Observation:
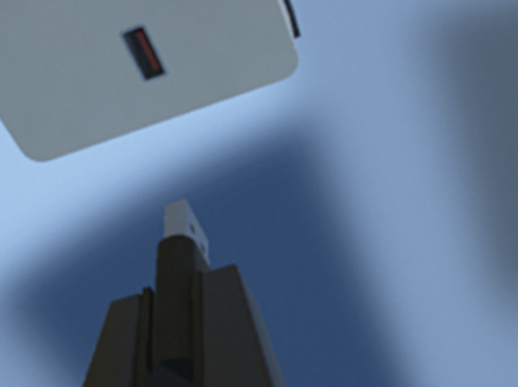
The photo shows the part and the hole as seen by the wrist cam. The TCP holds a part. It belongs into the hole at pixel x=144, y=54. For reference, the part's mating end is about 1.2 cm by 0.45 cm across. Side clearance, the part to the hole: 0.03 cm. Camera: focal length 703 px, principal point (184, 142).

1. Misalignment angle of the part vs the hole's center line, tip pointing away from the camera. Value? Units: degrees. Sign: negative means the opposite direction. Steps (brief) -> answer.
Tip at (186, 222)
30 mm back along its center line: (187, 338)
If it were straight, that would be at (181, 340)
The difference has a component of 1.9 px nearer to the camera
At about 4.09 px/mm, that's 1.9 / 4.09 = 0.5 mm
Its back end leans asin(0.5 / 30) = 1° that way, so its tip points further from the camera
Answer: 1
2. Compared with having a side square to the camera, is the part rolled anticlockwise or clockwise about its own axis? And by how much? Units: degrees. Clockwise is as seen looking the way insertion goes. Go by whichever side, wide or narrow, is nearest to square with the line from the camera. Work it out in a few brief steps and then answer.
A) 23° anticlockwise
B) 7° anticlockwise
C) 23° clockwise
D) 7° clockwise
Across its tip, its midline runs from (176, 226) to (197, 219)
Square to the camera, that would run from (175, 223) to (197, 222)
So it's rolled about 23° anticlockwise
Answer: A
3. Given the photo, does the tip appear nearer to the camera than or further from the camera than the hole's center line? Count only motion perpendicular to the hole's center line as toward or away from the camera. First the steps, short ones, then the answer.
Tip at (186, 222), hole at (144, 54)
Gap along the axis ≈ 31.5 mm
Pushed straight in, it lands at (190, 137)
Its miss has a component of 78.1 px further from the camera
Scale that way ≈ 3.76 px/mm
Offset = 78.1 / 3.76 = 20.8 mm
Answer: further
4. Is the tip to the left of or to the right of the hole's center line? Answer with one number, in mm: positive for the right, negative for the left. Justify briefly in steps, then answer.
Tip at (186, 222), hole at (144, 54)
Gap along the axis ≈ 31.5 mm
Pushed straight in, it lands at (190, 137)
Its miss has a component of 54.5 px to the right
Scale that way ≈ 4.34 px/mm
Offset = 54.5 / 4.34 = 12.6 mm
Answer: 12.6
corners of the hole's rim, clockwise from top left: (121, 33), (142, 25), (165, 73), (145, 80)
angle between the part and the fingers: 0°
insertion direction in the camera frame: [0.03, -0.55, 0.83]
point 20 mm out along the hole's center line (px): (136, 99)
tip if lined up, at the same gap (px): (130, 130)
